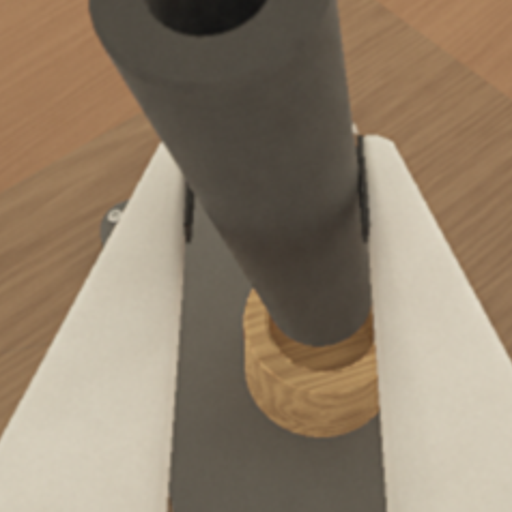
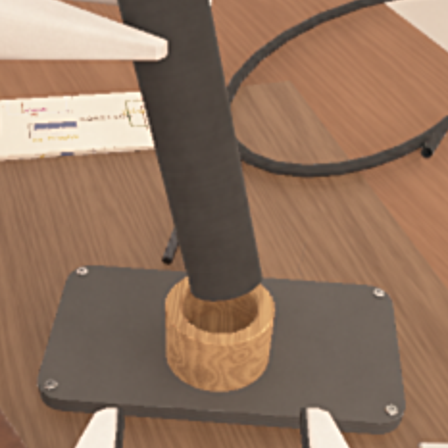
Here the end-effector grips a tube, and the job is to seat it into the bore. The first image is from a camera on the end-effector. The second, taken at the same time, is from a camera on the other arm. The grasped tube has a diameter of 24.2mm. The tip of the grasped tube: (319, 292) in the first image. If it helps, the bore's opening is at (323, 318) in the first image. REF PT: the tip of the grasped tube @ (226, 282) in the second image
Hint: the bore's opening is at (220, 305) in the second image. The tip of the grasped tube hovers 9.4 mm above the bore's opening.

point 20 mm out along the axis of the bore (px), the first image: (328, 271)
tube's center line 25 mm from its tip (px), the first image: (309, 264)
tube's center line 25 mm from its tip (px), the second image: (210, 211)
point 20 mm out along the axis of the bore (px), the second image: (222, 258)
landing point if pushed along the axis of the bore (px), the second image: (225, 303)
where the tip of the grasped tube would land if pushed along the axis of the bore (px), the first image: (317, 313)
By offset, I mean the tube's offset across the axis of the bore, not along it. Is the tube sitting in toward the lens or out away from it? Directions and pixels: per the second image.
out
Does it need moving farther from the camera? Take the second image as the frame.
No.
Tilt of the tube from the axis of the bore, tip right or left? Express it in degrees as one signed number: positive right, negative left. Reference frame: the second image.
14
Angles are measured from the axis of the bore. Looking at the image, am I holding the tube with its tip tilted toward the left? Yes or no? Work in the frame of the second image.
No
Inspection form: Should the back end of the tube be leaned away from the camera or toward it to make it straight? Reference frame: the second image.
The back end should be leaned 14° toward the camera.
